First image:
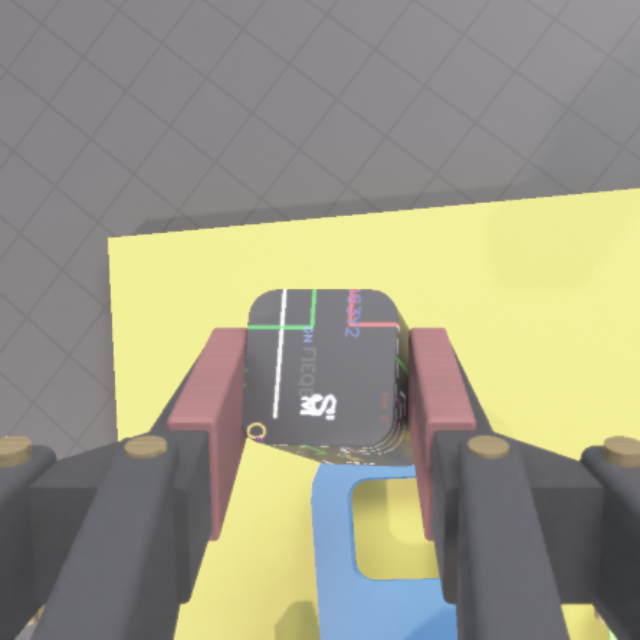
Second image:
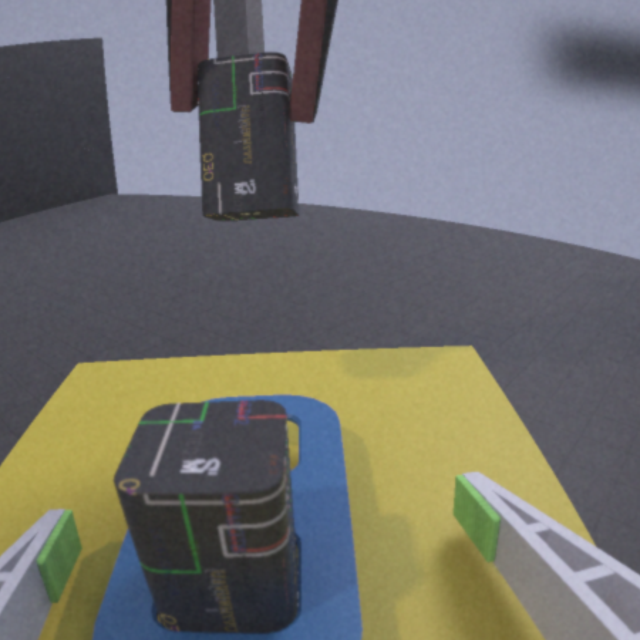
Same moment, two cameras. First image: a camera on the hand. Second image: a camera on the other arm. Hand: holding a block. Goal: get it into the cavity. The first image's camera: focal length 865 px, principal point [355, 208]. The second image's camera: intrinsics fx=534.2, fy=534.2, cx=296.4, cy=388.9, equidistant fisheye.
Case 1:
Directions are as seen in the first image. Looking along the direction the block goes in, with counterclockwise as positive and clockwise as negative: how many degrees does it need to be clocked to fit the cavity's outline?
4.5°

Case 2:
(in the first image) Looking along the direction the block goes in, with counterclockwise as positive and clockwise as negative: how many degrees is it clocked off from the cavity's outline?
-4.5°

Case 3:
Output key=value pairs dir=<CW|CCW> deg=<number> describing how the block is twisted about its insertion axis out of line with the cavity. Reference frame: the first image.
dir=CW deg=4.5

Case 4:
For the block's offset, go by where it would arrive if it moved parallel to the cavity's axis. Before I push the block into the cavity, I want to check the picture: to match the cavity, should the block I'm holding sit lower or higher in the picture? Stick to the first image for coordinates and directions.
lower

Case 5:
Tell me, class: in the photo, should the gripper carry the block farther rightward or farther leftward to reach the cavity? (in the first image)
It should carry it farther rightward.

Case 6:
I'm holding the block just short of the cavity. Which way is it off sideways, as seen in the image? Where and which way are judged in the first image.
Left.

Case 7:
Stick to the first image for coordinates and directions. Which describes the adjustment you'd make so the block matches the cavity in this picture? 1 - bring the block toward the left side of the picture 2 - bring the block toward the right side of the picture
2

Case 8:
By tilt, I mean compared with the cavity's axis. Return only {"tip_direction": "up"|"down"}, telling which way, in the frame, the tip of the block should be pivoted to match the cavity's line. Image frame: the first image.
{"tip_direction": "up"}
